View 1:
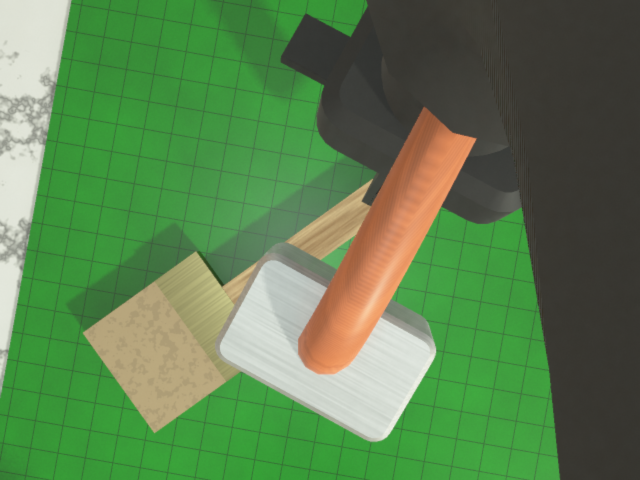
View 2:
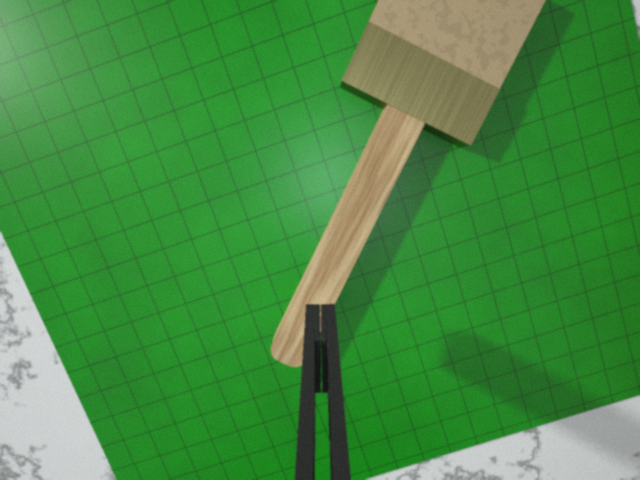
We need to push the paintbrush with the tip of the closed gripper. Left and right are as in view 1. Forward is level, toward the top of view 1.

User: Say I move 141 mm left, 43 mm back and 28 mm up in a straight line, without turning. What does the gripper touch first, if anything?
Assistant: Nothing
